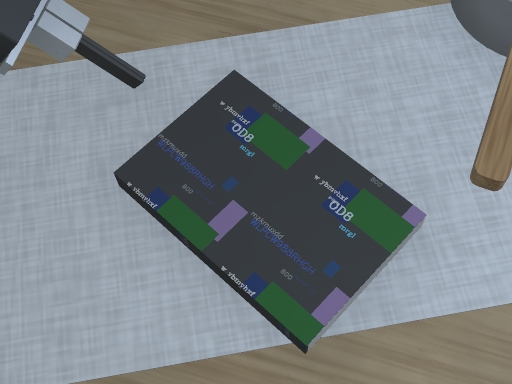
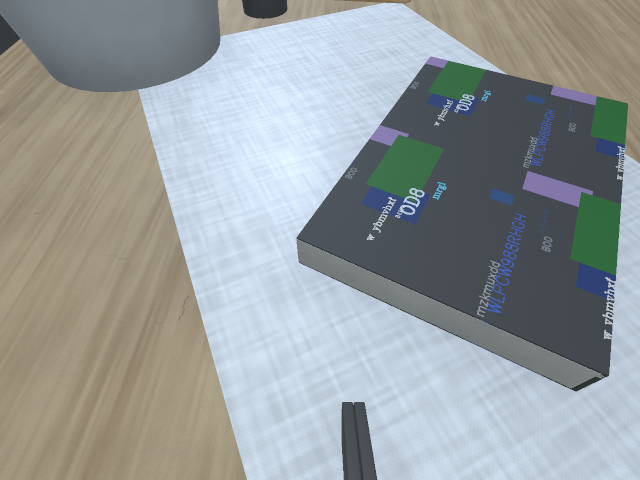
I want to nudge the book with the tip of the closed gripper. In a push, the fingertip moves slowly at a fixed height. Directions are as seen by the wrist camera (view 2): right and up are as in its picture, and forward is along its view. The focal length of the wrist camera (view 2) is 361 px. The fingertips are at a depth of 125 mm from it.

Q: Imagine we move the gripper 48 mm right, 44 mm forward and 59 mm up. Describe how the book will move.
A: It slides along with almost no turn.
